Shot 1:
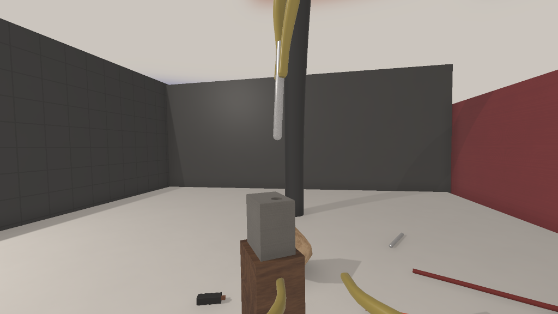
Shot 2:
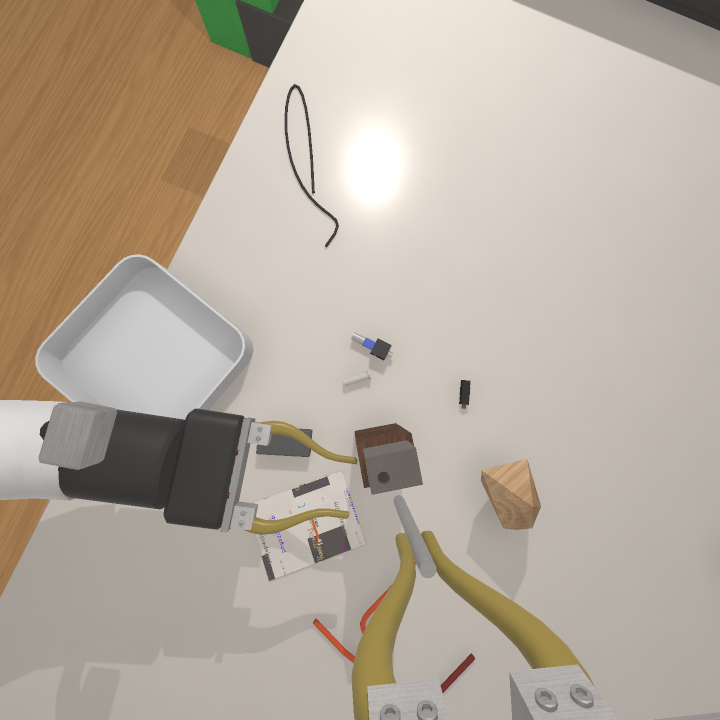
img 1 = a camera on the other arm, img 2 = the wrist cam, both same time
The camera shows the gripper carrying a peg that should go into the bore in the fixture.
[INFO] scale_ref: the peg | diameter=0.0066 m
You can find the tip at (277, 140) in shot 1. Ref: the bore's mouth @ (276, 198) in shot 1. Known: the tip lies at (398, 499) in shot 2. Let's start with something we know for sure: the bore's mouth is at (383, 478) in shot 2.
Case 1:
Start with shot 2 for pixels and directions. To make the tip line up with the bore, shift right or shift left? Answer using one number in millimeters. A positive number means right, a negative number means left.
-4.4
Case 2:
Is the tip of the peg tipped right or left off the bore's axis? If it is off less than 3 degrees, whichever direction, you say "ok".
ok
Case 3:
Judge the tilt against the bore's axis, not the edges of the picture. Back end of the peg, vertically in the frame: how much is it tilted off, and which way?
4°, down
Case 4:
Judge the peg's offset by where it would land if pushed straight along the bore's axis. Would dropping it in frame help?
No
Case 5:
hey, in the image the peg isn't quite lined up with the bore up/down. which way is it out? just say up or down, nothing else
down
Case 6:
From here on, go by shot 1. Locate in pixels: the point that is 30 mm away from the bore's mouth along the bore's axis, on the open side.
(276, 158)
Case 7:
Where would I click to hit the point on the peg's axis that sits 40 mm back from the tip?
(279, 87)
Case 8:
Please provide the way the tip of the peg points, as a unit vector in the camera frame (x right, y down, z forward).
[-0.04, 1.00, 0.02]
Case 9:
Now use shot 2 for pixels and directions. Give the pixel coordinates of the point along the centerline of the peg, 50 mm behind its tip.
(415, 539)
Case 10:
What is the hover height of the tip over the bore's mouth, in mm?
44.0 mm
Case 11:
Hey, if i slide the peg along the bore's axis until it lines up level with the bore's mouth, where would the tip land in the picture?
(389, 480)
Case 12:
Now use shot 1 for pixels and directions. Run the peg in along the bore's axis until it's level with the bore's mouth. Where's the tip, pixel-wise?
(278, 197)
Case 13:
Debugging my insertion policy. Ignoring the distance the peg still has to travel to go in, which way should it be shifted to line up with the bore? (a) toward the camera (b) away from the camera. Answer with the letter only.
a
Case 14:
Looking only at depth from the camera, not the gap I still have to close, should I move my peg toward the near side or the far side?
Toward the near side.
